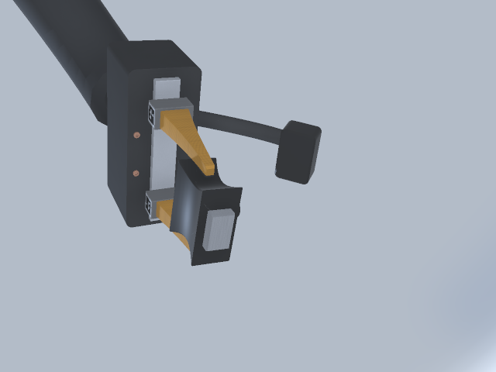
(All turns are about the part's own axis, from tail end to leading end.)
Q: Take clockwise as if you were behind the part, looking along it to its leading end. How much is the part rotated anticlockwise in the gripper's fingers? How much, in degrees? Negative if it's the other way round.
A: 4
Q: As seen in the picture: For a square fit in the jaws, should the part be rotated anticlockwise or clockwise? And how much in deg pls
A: anticlockwise, 4°
